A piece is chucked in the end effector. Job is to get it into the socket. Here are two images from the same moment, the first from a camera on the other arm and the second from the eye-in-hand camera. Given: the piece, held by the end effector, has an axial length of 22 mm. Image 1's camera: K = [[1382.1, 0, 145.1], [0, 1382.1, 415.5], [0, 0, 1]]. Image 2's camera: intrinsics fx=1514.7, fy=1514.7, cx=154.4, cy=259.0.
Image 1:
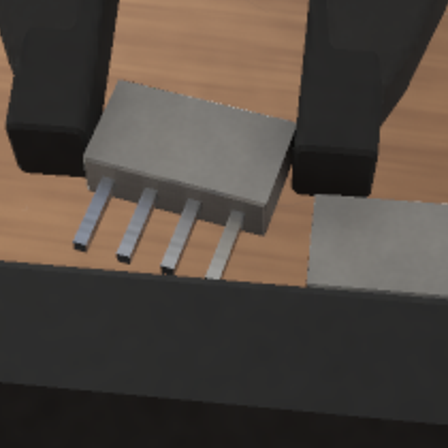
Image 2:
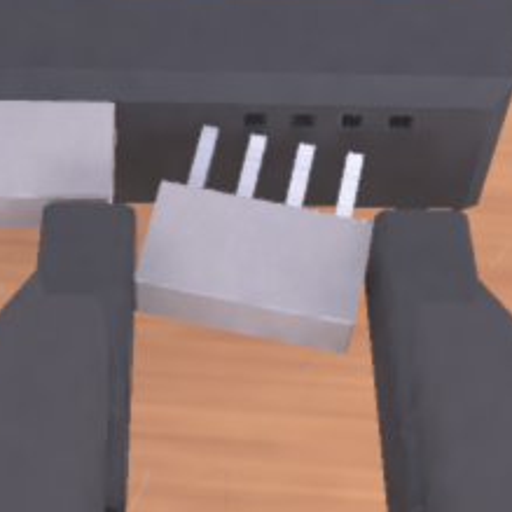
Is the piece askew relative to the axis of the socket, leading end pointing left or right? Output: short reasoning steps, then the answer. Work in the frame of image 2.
Leading end at (282, 145)
20 mm back along its center line: (244, 304)
If it were straight, that would be at (287, 310)
The difference has a component of 42.6 px left
At about 10.35 px/mm, that's 42.6 / 10.35 = 4.1 mm
Its rear end leans asin(4.1 / 20) = 12° that way, so its leading end points right
Answer: right

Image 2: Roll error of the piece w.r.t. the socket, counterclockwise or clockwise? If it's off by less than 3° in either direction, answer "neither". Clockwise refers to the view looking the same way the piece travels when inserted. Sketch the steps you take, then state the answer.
Across its leading end, its midline runs from (203, 130) to (362, 160)
Matched to the socket, that would run from (203, 130) to (362, 160)
So it's rolled about 0°
Answer: neither

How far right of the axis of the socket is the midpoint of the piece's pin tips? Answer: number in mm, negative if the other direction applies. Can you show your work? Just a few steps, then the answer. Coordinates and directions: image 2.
Leading end at (282, 145), socket at (327, 122)
Gap along the axis ≈ 3.0 mm
Pushed straight in, it lands at (281, 122)
Its miss has a component of 45.4 px left
Scale that way ≈ 9.58 px/mm
Offset = 45.4 / 9.58 = 4.7 mm
Answer: -4.7

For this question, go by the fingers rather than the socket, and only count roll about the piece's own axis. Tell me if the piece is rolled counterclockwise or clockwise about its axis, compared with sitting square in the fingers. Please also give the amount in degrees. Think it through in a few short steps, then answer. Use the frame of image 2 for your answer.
Across its leading end, its midline runs from (203, 130) to (362, 160)
Square in the fingers, that would run from (203, 130) to (362, 160)
So it's rolled about 0°
Answer: 0°
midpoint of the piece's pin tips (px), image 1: (145, 265)
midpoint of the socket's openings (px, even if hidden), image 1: (97, 283)
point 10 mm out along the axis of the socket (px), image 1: (111, 209)
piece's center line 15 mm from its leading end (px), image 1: (189, 160)
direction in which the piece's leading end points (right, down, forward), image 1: [-0.34, 0.84, -0.43]
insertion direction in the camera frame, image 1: [-0.13, 0.88, -0.46]
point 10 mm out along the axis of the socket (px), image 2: (331, 200)
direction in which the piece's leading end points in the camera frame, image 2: [0.23, -0.81, 0.53]
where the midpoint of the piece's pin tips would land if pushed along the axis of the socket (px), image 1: (141, 288)

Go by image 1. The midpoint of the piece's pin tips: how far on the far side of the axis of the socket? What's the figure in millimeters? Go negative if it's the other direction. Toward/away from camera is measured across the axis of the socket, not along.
-0.7
